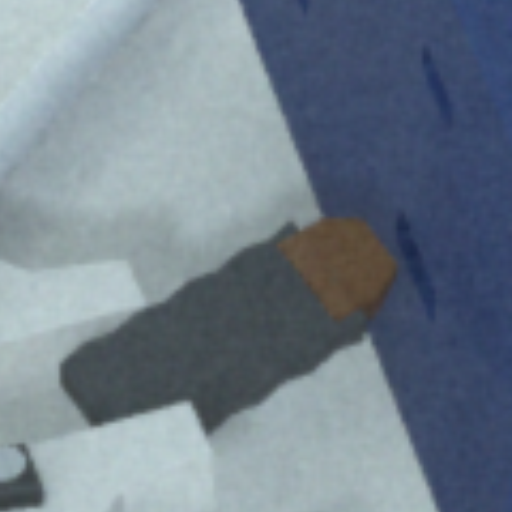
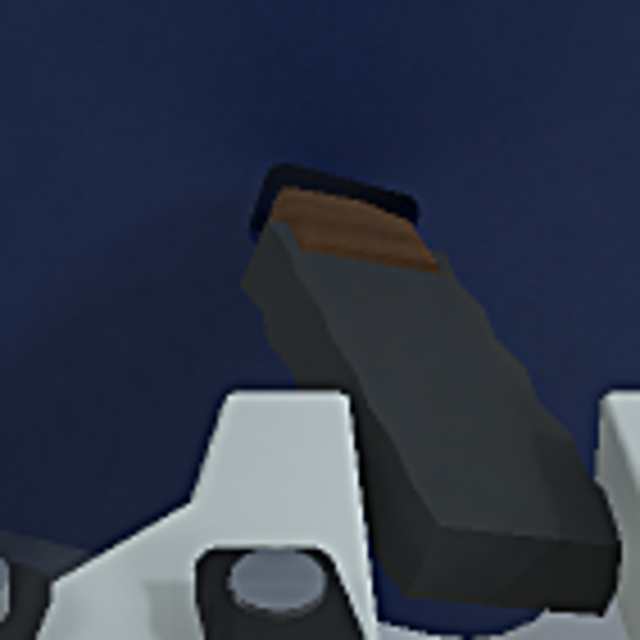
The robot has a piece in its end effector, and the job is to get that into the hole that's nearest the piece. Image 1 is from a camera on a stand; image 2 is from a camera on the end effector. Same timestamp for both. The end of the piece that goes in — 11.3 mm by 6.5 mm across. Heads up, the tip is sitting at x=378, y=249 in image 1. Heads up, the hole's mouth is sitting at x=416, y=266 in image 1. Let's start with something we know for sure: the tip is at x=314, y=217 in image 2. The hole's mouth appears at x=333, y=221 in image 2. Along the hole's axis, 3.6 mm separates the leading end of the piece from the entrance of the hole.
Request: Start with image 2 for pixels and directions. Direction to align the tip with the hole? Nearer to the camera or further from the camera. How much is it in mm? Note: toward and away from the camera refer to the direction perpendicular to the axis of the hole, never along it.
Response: further, 2.5 mm
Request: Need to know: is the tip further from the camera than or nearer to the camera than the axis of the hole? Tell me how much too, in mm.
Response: nearer, 2.5 mm
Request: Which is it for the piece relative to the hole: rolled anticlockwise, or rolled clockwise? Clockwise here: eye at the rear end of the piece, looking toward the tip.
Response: clockwise
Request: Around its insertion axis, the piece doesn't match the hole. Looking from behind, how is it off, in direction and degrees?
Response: Clockwise by 4°
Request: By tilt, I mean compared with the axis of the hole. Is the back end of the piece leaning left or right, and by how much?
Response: Right, 15°
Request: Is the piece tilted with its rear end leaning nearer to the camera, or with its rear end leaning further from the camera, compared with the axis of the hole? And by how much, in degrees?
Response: further, 7°
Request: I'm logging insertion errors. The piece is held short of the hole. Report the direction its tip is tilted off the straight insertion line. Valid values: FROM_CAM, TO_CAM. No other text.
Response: TO_CAM
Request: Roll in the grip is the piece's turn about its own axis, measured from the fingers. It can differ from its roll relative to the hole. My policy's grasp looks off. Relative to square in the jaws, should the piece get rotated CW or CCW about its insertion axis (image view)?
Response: CCW
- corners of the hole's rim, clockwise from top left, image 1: x=399, y=202, x=437, y=296, x=432, y=329, x=395, y=236
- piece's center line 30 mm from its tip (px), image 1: x=147, y=388
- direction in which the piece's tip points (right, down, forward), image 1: [0.82, -0.49, 0.30]
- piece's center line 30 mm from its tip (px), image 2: x=476, y=490
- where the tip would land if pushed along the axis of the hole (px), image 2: x=312, y=194
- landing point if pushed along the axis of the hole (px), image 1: x=410, y=240
